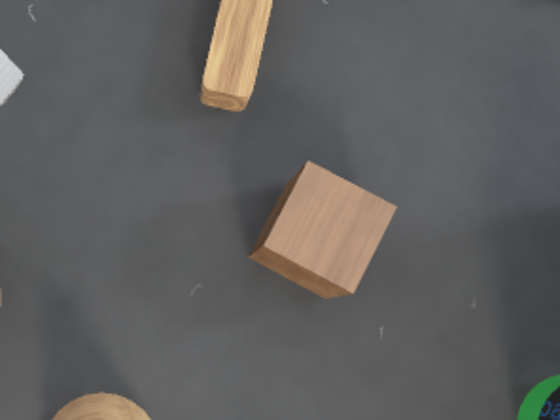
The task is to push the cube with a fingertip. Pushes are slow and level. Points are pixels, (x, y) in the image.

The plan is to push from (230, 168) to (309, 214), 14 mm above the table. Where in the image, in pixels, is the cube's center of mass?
(317, 233)

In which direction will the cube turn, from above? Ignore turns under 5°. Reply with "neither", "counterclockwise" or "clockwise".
clockwise
